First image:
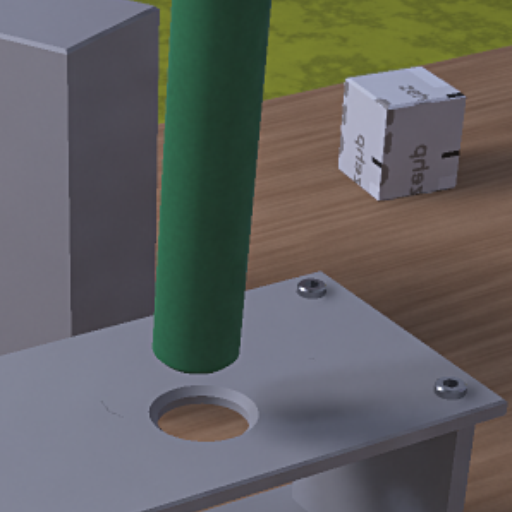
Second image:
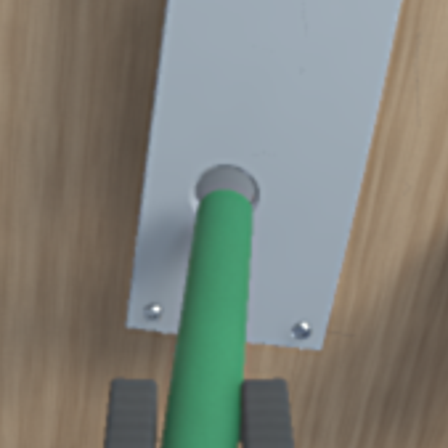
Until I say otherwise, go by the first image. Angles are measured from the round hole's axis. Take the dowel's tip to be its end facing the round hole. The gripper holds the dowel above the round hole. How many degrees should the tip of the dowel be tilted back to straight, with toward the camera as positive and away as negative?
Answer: +1.8°
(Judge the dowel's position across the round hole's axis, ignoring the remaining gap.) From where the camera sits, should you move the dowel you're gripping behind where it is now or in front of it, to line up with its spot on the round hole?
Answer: Behind
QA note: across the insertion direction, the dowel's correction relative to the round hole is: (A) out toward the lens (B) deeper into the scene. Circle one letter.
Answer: B
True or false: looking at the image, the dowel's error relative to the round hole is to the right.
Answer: False
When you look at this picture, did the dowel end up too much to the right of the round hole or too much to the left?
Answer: left
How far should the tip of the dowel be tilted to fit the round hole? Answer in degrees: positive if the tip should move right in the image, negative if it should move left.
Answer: +2.1°
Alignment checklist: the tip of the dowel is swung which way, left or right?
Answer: left
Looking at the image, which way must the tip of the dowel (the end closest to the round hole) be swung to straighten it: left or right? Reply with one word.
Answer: right
